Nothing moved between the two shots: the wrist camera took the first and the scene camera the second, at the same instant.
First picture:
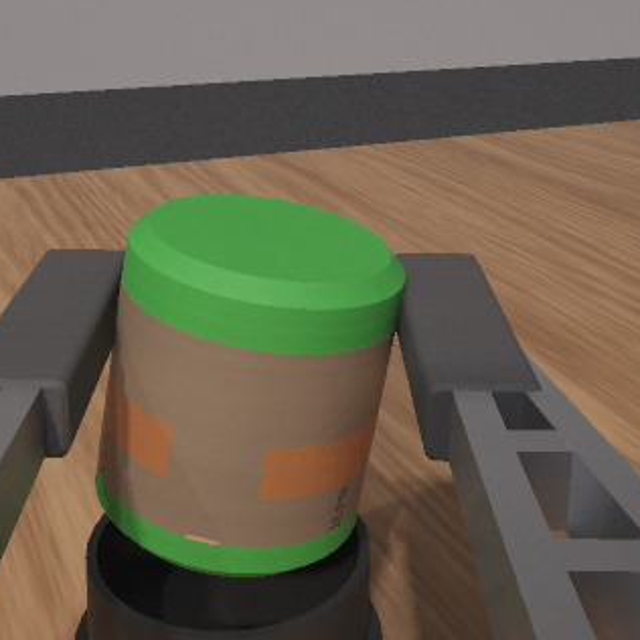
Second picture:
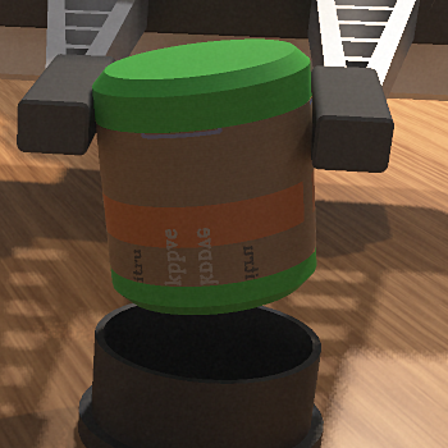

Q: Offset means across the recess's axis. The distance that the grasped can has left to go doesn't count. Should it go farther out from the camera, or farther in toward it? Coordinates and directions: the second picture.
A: Farther in toward the camera, 3.3 mm.
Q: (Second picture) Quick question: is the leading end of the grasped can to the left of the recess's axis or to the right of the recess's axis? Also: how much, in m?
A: right, 0.0003 m
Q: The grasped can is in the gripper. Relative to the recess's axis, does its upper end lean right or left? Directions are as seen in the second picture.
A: left
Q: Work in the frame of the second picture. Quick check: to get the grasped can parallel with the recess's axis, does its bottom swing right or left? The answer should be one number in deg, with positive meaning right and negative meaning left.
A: -8.8
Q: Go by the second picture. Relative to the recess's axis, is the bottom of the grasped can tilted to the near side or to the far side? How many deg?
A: near side, 0.7 degrees
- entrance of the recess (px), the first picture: [229, 540]
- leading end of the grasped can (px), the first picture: [225, 501]
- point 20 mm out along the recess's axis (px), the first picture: [228, 394]
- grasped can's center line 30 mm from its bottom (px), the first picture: [264, 270]
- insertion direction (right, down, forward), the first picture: [-0.01, 0.97, 0.24]
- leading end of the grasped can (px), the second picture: [213, 283]
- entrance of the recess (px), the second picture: [206, 336]
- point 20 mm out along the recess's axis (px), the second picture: [218, 213]
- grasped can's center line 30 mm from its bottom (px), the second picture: [200, 89]
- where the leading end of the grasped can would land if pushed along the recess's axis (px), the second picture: [209, 328]
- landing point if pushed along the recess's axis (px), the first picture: [225, 557]
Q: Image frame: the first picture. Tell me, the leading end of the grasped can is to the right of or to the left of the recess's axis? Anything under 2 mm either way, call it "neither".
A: neither
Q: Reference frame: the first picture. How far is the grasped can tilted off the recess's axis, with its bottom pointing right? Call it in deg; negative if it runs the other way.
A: -8.7
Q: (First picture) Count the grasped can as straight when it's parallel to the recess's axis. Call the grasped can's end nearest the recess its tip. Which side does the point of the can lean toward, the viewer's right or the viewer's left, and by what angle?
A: The viewer's left, 8.7°
